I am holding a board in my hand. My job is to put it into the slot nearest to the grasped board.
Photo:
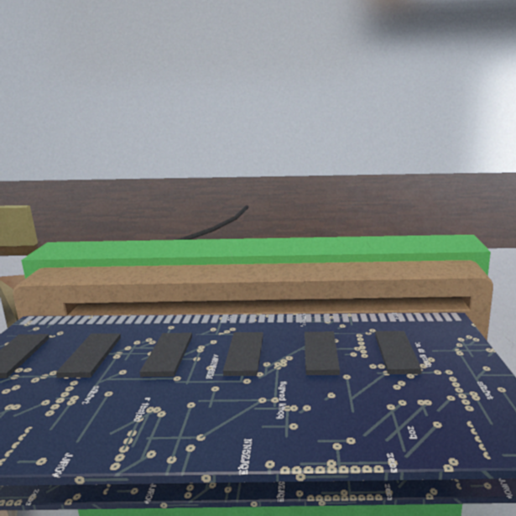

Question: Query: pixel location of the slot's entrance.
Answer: [267, 306]
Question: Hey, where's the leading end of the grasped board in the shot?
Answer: [245, 317]
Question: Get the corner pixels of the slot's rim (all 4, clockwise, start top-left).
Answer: [67, 303], [467, 297], [466, 309], [69, 316]
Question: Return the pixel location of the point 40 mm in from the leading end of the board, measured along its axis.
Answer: [211, 456]
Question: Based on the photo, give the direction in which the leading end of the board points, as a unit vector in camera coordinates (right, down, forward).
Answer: [-0.02, -0.23, 0.97]
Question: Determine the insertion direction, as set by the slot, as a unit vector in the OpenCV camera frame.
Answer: [0.00, -0.30, 0.95]
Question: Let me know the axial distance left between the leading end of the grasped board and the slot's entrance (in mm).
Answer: 9.8 mm
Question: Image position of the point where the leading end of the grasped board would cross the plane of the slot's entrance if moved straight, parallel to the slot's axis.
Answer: [251, 295]
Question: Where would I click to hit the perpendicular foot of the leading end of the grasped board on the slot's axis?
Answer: [263, 329]
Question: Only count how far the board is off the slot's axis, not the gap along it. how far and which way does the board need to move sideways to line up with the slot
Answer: 4.4 mm right
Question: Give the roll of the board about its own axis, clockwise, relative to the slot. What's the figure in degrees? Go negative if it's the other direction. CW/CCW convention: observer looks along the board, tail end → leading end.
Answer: 1
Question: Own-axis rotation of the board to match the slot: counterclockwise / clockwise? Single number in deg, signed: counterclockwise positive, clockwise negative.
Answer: 1
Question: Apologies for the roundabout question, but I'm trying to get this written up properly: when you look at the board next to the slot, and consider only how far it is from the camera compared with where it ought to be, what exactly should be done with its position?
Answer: Move it farther from the camera
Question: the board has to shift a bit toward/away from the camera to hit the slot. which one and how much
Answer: away, 2.1 mm
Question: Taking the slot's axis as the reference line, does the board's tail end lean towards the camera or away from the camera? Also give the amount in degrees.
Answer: Towards, 4°
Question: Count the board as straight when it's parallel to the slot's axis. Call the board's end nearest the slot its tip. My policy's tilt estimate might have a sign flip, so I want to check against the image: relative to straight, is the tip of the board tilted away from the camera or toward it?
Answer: The tip is tilted away from the camera.
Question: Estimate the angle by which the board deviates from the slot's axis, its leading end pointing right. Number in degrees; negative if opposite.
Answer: 0
